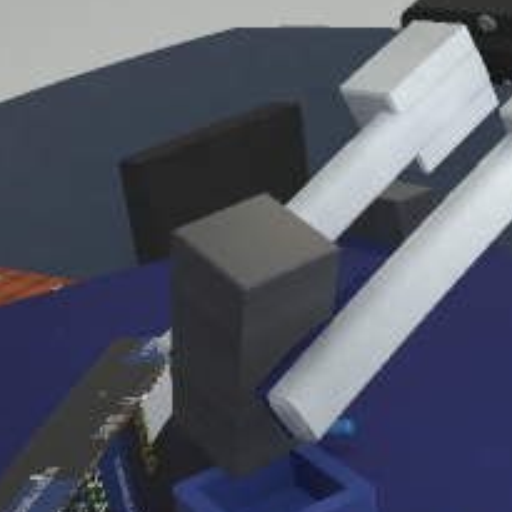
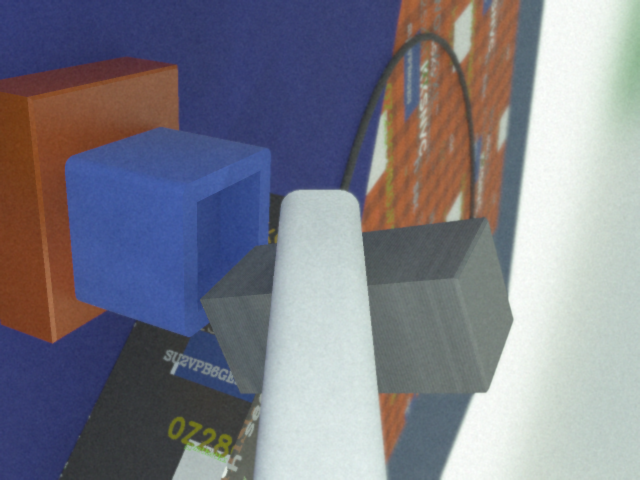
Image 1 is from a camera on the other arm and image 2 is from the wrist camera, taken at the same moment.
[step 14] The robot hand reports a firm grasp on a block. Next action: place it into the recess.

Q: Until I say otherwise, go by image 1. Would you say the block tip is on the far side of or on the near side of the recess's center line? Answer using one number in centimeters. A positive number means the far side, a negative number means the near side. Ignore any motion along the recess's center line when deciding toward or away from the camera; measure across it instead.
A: 1.6
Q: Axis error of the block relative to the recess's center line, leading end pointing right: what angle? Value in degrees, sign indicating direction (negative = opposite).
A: -9
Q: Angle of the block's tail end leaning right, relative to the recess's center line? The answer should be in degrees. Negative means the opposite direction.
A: 9
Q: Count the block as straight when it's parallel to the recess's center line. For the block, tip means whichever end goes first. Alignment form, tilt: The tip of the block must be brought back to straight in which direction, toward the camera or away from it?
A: The tip must be brought back 18° toward the camera.
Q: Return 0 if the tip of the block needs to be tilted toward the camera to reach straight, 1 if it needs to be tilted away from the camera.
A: 0
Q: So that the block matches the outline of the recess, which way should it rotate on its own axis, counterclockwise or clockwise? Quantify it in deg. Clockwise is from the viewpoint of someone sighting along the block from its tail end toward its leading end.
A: 8° clockwise
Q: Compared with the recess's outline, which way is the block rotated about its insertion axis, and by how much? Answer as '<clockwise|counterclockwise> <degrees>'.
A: counterclockwise 8
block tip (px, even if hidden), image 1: [244, 430]
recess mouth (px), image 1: [270, 487]
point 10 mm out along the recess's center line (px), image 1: [263, 449]
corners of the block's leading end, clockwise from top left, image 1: [176, 424], [251, 383], [312, 437], [235, 481]
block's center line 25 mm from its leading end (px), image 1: [248, 352]
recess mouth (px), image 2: [230, 238]
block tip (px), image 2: [246, 317]
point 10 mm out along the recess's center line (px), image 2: [268, 249]
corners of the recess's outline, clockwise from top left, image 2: [196, 202], [260, 170], [257, 269], [197, 312]
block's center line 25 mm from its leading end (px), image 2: [342, 311]
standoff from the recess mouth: 0.7 cm
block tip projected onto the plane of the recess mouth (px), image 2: [220, 309]
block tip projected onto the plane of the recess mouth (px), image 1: [248, 454]
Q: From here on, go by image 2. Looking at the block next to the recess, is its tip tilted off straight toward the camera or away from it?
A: Its tip is tilted off away from the camera.
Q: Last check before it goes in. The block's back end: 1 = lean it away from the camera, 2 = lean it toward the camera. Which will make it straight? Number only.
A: 1
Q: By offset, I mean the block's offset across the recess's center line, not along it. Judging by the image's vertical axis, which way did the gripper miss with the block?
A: Down
